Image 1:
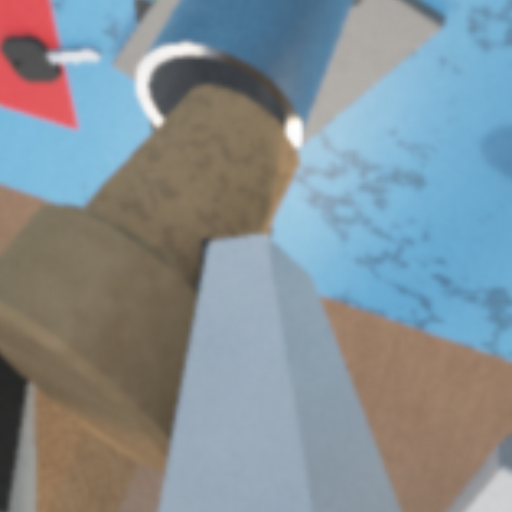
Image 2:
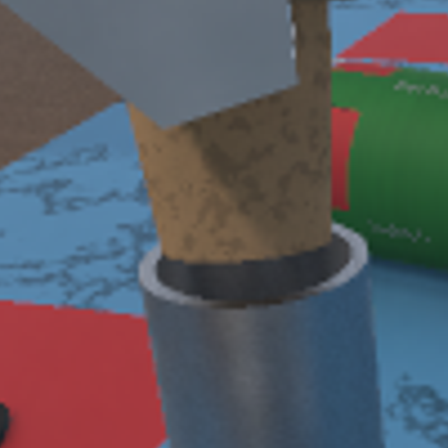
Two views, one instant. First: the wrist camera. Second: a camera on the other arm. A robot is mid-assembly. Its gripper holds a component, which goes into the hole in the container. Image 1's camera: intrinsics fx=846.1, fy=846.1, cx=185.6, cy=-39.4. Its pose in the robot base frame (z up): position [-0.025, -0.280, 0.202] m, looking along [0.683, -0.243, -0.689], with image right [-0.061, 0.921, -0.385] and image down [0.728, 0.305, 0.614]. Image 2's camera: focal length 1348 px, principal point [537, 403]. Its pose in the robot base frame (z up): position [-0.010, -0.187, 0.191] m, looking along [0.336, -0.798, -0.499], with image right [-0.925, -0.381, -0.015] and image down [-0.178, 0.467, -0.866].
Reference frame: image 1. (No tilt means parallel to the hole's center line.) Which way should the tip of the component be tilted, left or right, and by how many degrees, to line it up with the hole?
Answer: Left, 9 degrees
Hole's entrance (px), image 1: [215, 109]
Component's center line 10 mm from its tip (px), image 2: [236, 146]
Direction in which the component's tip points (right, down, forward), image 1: [0.55, -0.63, 0.55]
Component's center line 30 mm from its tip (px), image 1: [105, 329]

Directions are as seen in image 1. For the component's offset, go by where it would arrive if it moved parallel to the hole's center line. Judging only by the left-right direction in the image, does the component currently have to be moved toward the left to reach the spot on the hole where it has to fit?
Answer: Yes

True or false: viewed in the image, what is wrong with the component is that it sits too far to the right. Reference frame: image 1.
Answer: True
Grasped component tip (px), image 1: [241, 132]
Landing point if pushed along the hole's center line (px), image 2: [253, 281]
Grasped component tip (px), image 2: [248, 244]

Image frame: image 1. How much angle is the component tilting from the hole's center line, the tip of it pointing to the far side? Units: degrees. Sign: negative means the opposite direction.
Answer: -8

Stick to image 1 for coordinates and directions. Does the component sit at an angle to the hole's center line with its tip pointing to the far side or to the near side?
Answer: Near side
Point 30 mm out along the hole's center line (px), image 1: [121, 301]
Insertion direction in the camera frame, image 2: [0.01, 0.87, 0.50]
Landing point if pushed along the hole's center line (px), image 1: [252, 108]
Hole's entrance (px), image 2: [254, 258]

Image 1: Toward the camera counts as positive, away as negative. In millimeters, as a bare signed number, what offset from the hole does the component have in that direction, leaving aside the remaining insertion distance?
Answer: 3.9

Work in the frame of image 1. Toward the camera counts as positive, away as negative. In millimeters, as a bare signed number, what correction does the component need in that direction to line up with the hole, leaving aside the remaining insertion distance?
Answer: -3.9
